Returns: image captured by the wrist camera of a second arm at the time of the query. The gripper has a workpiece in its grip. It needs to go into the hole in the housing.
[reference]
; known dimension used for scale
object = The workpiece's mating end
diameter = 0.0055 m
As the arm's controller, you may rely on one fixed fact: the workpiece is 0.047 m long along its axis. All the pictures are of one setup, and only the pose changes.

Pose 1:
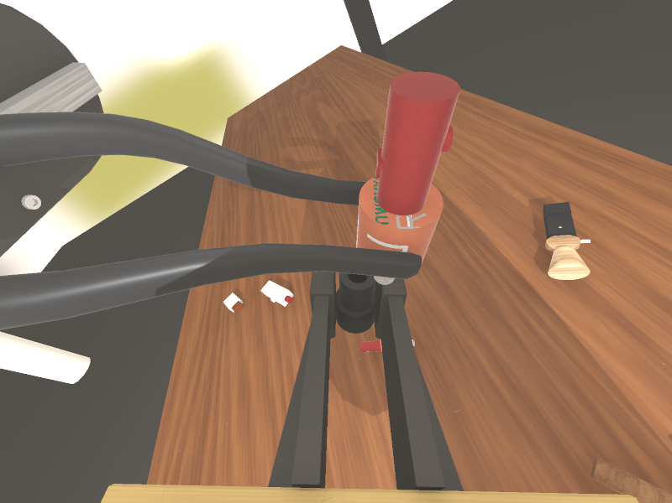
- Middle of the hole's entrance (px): (357, 274)
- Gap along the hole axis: 8.1 mm

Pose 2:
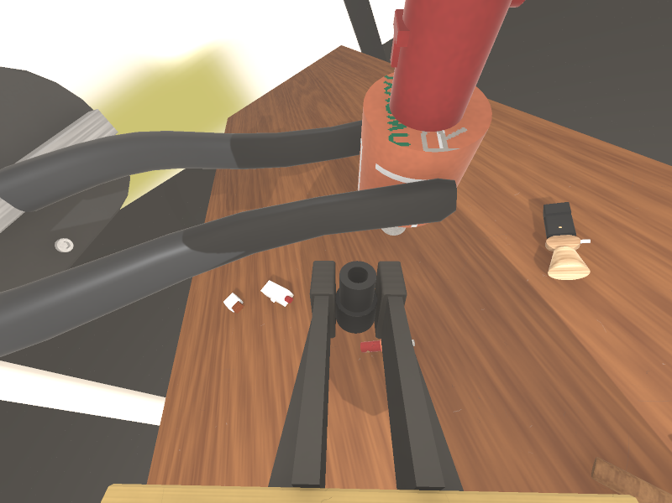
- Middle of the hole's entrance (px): (357, 274)
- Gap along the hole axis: 28.0 mm
